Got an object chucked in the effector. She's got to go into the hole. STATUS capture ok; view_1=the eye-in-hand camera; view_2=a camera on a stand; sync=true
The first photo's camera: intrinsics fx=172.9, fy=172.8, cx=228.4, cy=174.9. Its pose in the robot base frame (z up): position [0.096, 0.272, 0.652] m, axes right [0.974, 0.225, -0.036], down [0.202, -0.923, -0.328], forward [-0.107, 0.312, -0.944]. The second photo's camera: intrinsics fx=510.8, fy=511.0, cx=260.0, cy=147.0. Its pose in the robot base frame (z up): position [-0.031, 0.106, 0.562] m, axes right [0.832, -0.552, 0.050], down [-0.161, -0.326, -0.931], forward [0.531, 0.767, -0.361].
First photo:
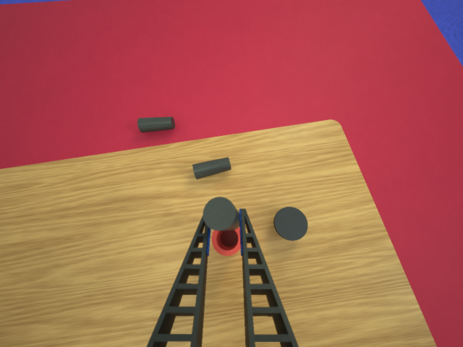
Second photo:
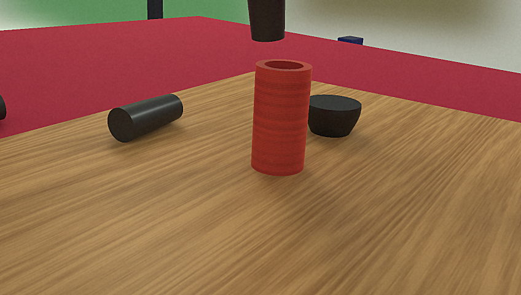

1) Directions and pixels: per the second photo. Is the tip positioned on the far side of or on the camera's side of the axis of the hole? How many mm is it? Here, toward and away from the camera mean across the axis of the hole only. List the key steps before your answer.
Tip at (268, 37), hole at (284, 64)
Gap along the axis ≈ 8.8 mm
Pushed straight in, it lands at (267, 58)
Its miss has a component of 5.3 px away from the camera
Scale that way ≈ 0.5 px/mm
Offset = 5.3 / 0.5 = 10.6 mm
Final answer: far side, 10.6 mm
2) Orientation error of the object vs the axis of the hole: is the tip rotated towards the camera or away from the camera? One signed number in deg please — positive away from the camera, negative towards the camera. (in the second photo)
6
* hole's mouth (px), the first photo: (227, 238)
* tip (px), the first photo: (231, 219)
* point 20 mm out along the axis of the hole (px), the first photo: (225, 239)
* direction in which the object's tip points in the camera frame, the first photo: [0.18, 0.33, 0.93]
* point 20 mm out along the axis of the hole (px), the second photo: (287, 13)
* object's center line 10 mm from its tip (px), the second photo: (266, 13)
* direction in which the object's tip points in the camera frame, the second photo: [0.05, 0.89, 0.46]
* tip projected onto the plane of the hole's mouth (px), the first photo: (231, 220)
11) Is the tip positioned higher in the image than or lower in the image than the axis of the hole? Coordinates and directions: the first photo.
higher
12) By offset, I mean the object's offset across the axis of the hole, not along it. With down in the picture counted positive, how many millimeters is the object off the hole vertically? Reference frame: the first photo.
-12.4 mm
